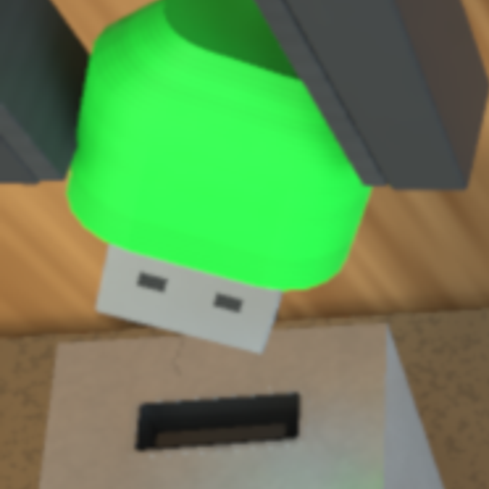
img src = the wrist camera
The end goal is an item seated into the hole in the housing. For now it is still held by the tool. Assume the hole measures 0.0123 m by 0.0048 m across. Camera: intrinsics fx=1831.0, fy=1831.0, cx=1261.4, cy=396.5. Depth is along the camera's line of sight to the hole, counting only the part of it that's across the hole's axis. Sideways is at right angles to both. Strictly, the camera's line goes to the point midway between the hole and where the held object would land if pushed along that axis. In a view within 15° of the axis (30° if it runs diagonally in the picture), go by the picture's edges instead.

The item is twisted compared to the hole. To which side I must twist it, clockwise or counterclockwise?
Counterclockwise

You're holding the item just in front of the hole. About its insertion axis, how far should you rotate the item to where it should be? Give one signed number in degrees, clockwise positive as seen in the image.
-10°

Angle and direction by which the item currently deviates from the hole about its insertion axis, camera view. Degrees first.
10° clockwise

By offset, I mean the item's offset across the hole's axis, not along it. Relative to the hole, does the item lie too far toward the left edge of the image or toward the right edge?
It lies too far toward the right edge.

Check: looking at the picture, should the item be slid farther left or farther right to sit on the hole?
Farther left

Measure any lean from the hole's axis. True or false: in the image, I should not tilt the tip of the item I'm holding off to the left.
True

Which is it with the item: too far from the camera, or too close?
Too far from the camera, 3.7 mm.

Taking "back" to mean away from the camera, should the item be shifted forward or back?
forward
